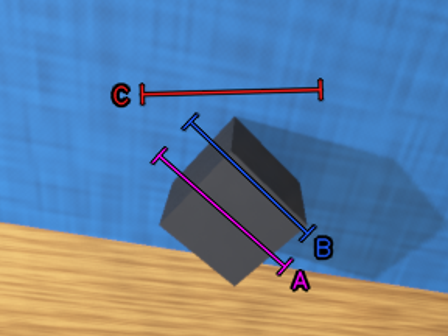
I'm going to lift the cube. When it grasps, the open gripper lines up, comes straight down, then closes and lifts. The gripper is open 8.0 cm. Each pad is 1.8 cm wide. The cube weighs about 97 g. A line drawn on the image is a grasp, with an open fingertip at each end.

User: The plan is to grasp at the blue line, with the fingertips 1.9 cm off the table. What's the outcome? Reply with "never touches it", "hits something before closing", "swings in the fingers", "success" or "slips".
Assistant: success
